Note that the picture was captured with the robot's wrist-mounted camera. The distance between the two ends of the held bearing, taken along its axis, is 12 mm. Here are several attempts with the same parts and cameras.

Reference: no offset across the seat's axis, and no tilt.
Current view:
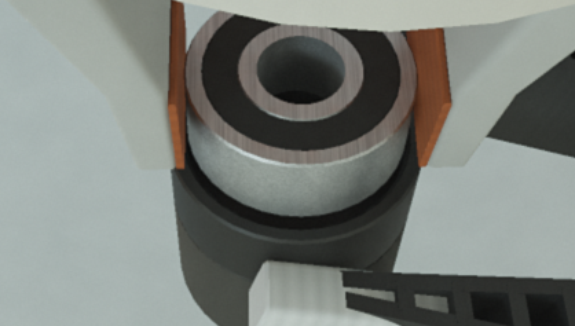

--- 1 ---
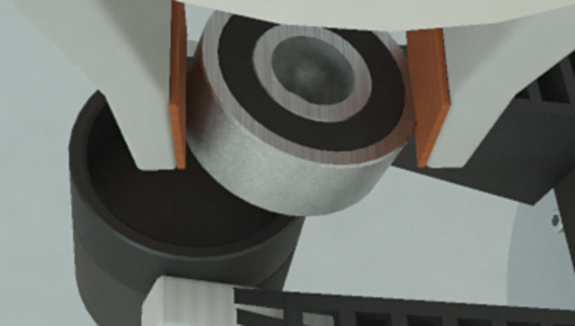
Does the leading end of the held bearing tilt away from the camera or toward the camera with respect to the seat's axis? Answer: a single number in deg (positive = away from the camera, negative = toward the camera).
-2.3
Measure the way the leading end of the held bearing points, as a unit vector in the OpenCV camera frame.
[-0.29, 0.55, 0.78]

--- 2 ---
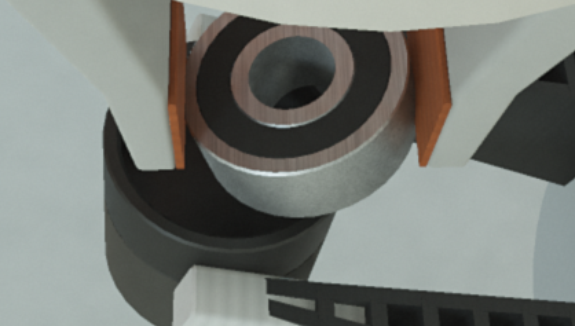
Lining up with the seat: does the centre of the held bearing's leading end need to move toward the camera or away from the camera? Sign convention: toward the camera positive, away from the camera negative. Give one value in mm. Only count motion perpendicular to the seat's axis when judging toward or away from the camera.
2.4
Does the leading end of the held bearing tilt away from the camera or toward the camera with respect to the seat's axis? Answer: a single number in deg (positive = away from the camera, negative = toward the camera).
4.9
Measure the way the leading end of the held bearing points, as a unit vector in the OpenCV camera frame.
[0.25, 0.48, 0.84]

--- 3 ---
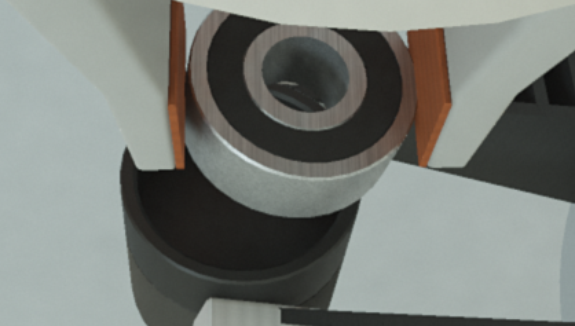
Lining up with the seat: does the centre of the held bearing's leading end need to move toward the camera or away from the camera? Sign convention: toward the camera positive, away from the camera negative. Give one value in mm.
2.6
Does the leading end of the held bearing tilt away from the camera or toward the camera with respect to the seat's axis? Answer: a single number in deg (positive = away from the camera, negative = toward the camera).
4.4
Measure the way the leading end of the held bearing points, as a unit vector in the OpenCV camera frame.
[-0.15, 0.44, 0.88]

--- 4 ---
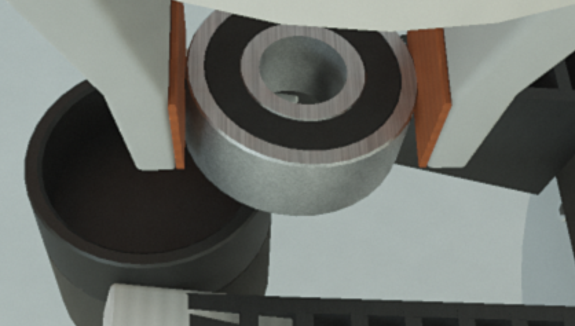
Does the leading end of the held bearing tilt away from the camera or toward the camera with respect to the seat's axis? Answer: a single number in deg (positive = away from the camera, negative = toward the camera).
-0.1
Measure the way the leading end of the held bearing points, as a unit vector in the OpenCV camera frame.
[-0.09, 0.56, 0.82]

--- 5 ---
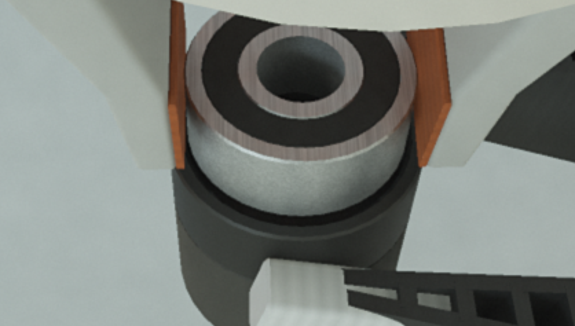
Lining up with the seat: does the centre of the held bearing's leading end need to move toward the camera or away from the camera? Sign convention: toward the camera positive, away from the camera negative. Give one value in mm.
-0.1
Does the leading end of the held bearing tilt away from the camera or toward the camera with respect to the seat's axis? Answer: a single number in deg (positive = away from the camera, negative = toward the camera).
0.0
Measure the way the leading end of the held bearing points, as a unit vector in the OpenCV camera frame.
[0.00, 0.58, 0.81]

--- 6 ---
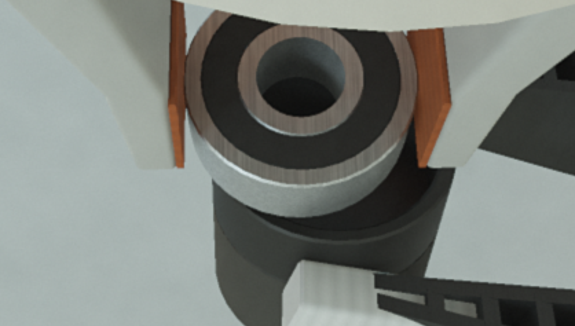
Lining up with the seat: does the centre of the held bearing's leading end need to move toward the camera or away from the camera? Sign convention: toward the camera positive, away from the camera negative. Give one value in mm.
-2.1
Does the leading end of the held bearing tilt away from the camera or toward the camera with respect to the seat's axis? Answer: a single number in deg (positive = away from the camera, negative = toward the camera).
15.4
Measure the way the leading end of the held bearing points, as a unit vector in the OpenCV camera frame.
[0.02, 0.36, 0.93]

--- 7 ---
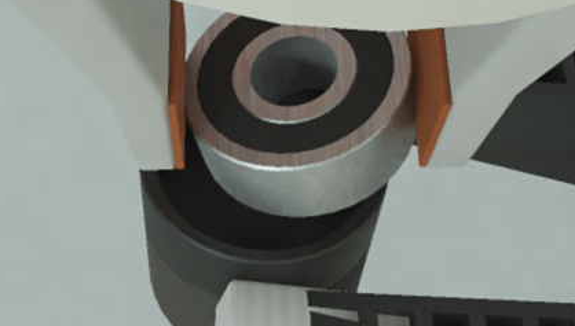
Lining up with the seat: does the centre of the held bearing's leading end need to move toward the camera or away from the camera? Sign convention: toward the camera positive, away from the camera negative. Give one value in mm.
1.9
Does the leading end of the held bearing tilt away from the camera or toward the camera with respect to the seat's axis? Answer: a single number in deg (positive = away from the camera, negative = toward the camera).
2.0
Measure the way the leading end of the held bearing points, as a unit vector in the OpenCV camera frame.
[0.20, 0.53, 0.82]
